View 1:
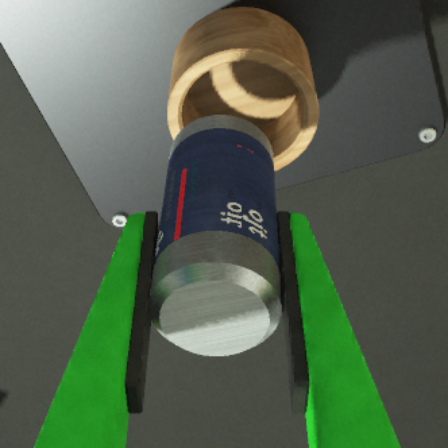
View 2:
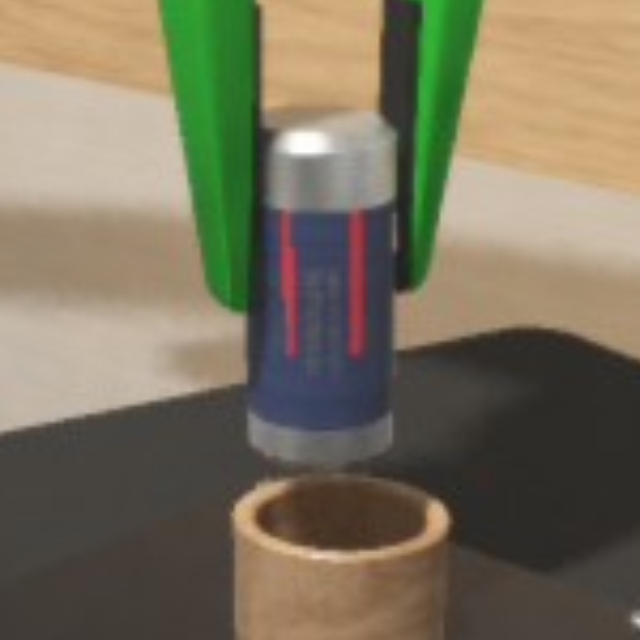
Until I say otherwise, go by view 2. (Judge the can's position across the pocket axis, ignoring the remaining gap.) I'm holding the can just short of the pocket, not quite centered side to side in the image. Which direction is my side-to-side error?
Leftward.
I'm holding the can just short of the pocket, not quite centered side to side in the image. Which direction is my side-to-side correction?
Rightward.
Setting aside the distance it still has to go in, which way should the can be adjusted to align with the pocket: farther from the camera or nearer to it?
Farther
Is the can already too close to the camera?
Yes
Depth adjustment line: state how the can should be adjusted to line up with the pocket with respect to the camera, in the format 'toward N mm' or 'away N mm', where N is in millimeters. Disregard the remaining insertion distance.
away 3.7 mm
